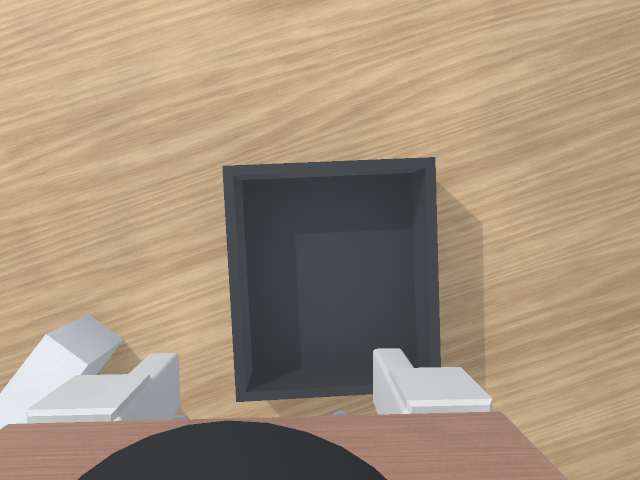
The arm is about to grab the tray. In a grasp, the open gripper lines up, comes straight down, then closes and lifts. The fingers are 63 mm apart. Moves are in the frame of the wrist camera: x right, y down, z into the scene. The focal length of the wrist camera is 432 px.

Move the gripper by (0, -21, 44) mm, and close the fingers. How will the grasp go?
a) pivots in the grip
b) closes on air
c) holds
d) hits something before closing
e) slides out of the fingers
c
